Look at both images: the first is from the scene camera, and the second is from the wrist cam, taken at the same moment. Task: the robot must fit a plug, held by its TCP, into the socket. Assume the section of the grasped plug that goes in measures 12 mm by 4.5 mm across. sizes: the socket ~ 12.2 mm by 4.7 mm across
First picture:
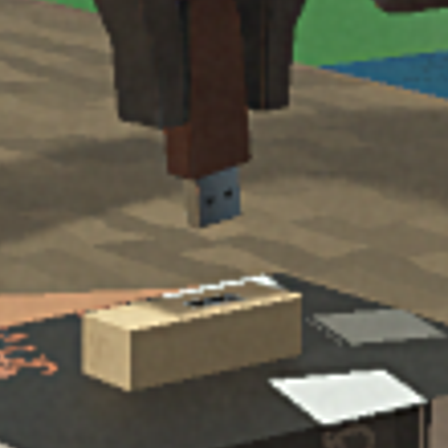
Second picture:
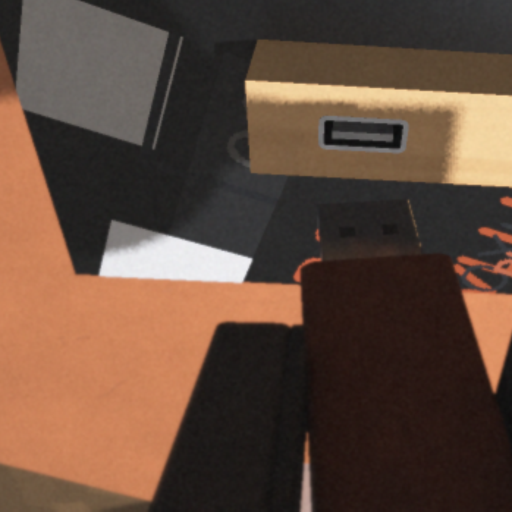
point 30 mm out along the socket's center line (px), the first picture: (214, 167)
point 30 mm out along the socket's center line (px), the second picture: (362, 281)
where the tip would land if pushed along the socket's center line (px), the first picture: (214, 301)
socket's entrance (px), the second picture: (363, 134)
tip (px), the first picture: (214, 220)
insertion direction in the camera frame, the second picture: [0.00, -0.61, 0.79]
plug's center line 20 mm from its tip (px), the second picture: (384, 339)
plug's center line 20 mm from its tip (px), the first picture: (206, 132)
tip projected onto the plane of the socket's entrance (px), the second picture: (362, 134)
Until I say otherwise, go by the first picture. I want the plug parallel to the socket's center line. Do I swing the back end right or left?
right
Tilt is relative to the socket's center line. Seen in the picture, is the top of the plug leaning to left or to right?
left
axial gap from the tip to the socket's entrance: 18.1 mm
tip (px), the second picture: (362, 213)
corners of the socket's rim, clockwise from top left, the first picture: (185, 303), (229, 294), (242, 298), (198, 307)
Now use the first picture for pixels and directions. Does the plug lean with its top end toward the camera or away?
toward
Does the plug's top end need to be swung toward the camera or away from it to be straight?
The top end needs to be swung away from the camera.
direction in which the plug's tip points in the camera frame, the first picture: [0.13, 0.92, 0.36]
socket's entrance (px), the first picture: (214, 301)
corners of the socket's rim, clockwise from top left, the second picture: (324, 119), (403, 124), (400, 148), (323, 144)
